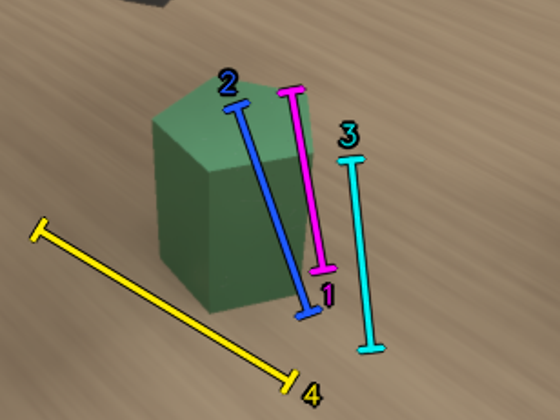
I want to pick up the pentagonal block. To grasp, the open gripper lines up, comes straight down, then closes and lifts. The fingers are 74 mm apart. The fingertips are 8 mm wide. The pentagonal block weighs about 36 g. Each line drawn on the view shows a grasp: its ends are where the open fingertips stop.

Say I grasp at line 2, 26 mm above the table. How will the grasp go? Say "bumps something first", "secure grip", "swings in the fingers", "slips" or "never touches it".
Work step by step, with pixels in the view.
Open fingertips: (236, 106) and (308, 312)
Way in: clear.
The fingers overlap it by 17 mm from their tips.
Width at the pads: 30 mm
Once gripped, the pads press on it about 20° from head-on.
Weight: about 36 g
Center of mass: (237, 195), 6 mm horizontally from the middle of where it's gripped
The pads can hold that.
Answer: secure grip
